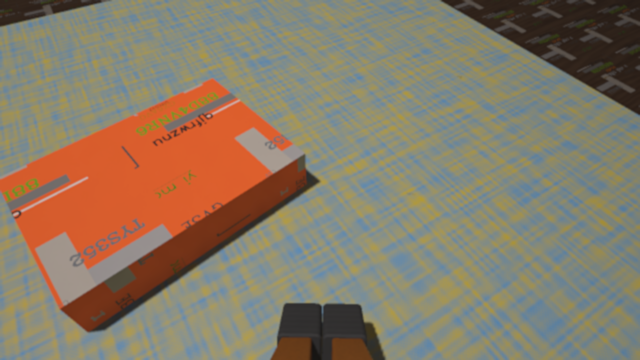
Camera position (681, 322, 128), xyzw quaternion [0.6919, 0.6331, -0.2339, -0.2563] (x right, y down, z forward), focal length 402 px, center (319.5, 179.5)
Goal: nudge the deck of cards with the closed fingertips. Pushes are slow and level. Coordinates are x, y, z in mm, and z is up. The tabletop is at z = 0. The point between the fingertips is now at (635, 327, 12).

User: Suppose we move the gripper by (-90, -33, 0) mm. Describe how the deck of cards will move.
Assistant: It slides, and turns counterclockwise by about 45° (seen from above).

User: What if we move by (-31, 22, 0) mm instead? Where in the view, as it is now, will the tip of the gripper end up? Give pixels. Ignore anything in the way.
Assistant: (375, 224)

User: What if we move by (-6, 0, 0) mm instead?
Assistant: (320, 297)

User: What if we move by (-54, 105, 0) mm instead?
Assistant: (572, 161)

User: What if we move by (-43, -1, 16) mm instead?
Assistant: (308, 172)
